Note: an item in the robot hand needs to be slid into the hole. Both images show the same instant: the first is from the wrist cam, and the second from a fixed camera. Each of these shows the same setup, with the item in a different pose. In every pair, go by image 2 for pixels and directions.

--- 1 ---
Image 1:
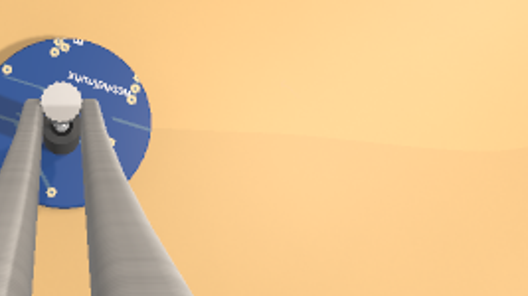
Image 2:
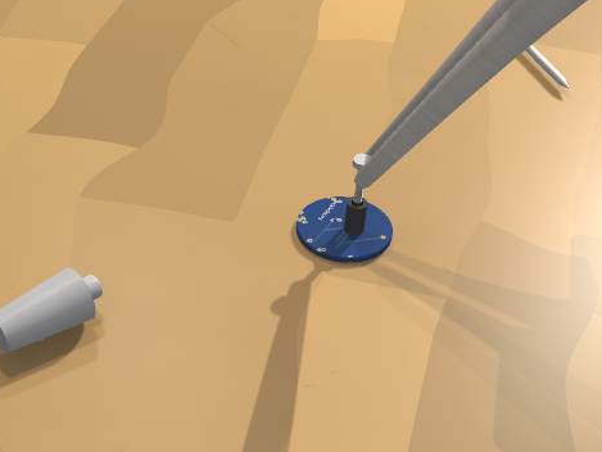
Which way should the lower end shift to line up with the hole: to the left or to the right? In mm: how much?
0.0 mm

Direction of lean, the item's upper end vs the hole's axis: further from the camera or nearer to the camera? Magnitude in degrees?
0°

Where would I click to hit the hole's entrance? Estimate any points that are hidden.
(357, 202)

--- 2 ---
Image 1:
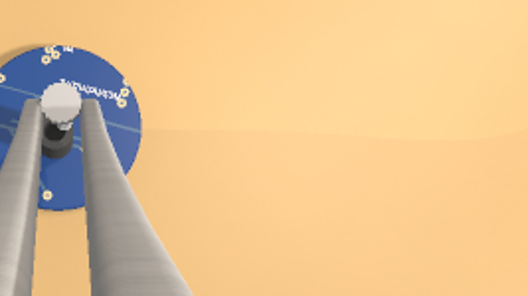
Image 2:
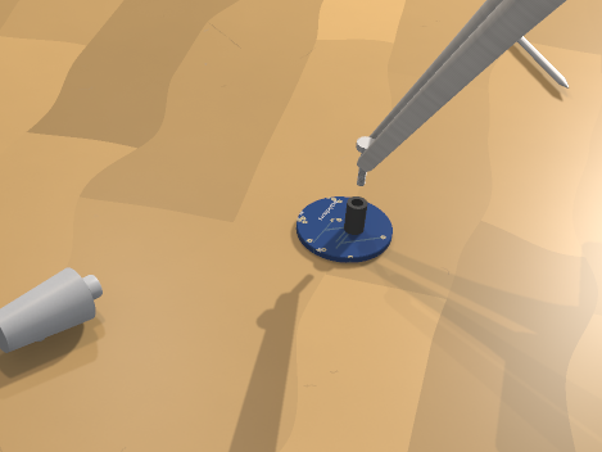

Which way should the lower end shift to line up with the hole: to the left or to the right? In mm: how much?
0.3 mm left

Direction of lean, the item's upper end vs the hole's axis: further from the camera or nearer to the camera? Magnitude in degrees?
2° nearer

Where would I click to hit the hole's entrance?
(357, 202)

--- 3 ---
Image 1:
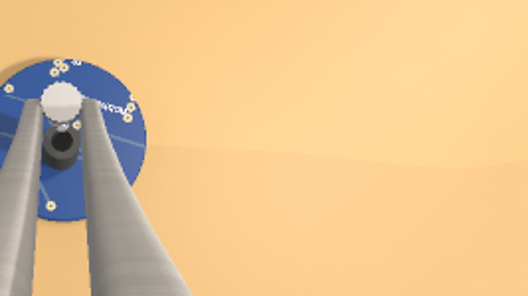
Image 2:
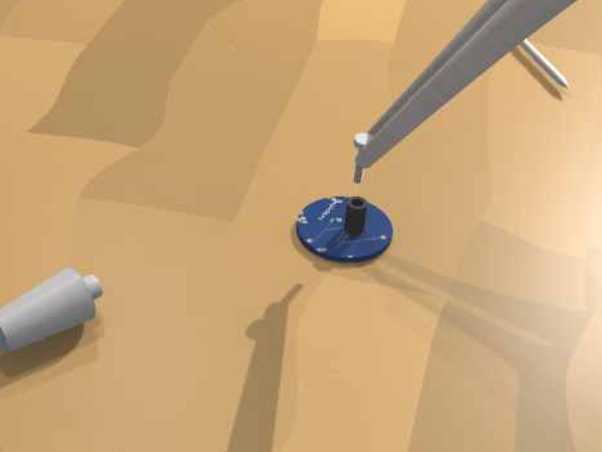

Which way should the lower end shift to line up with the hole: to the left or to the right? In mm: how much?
1.1 mm right

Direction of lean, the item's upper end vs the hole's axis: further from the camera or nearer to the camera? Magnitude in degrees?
1° nearer

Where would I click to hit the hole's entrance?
(357, 202)

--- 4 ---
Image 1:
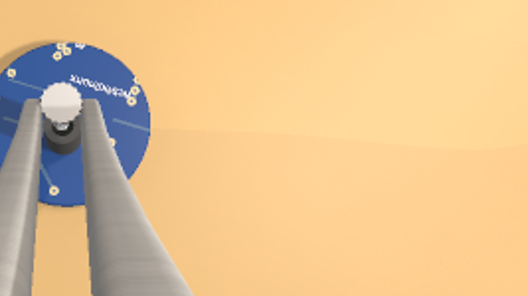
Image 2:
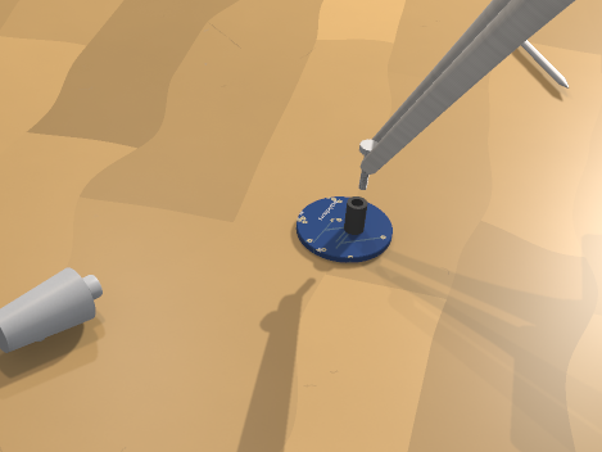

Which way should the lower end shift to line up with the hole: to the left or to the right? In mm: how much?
1.1 mm left

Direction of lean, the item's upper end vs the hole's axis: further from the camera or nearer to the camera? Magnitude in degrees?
1° further

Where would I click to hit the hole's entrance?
(357, 202)

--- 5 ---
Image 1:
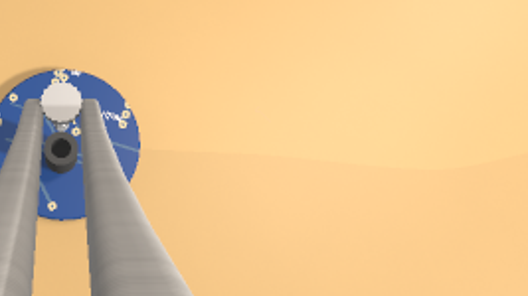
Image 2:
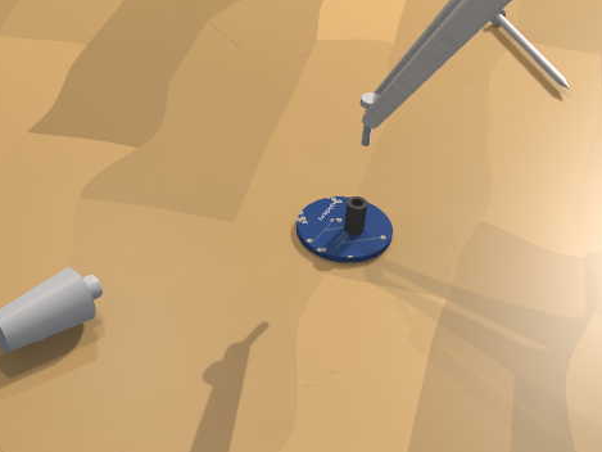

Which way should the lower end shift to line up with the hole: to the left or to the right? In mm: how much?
0.0 mm

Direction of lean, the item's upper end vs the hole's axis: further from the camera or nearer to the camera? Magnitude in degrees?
0°

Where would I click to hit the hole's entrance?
(357, 202)

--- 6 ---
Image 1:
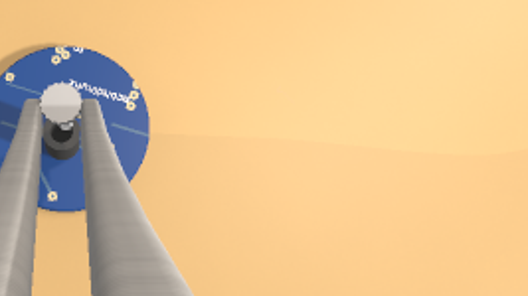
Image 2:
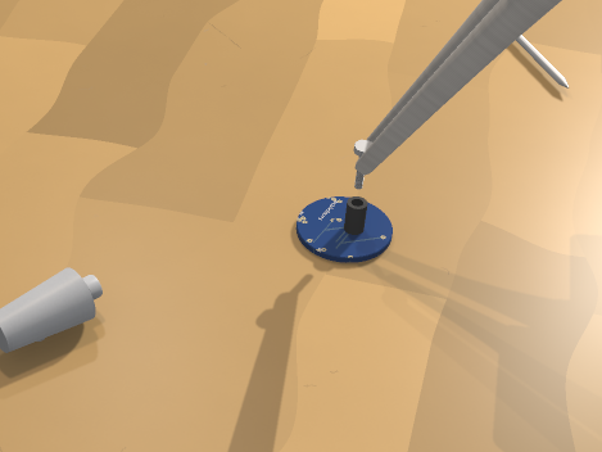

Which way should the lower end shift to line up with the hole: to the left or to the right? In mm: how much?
0.4 mm right

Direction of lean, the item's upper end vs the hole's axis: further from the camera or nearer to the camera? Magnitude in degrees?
2° nearer

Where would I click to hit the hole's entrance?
(357, 202)
